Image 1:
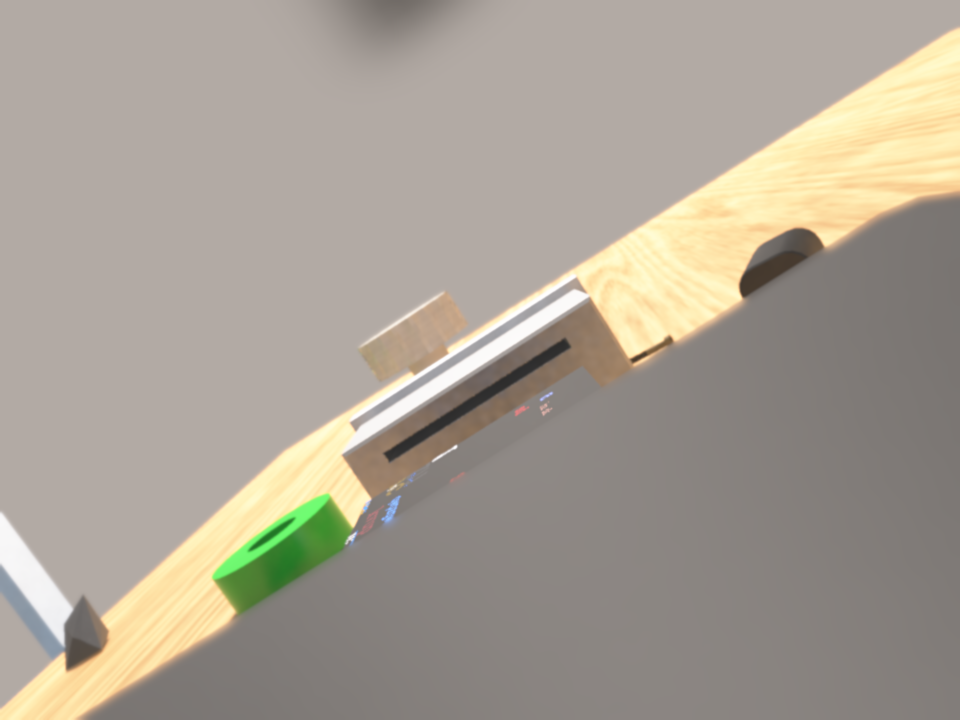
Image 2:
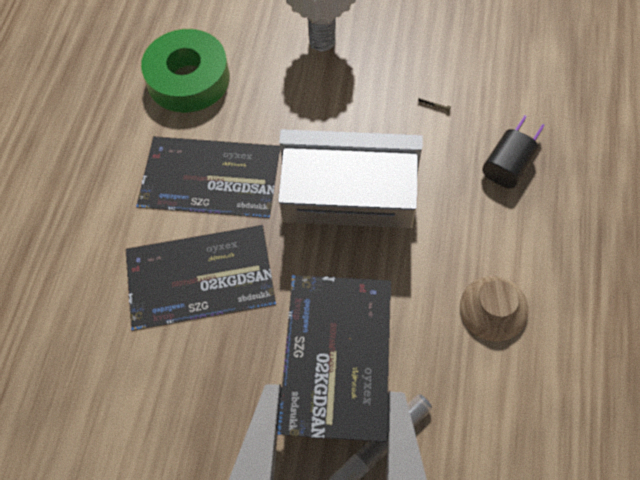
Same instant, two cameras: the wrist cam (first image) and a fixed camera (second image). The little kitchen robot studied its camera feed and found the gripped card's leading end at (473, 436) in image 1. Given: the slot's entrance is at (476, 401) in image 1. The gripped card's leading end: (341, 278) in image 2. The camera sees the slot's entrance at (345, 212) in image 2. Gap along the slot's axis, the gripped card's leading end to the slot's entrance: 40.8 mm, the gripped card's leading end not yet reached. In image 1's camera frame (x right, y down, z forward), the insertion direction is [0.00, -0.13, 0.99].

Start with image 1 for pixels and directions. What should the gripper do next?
It's lined up and straight, so slide it straight in.
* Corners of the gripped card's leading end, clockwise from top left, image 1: (370, 499), (576, 369), (578, 372), (373, 502)
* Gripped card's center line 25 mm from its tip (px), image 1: (472, 467)
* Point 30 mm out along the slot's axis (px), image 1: (475, 425)
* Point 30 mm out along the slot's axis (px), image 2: (343, 260)
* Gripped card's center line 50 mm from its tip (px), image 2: (336, 367)
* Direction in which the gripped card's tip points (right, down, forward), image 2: [0.07, -0.89, 0.44]
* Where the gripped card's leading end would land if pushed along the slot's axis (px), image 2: (345, 212)
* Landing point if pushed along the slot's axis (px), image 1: (475, 401)
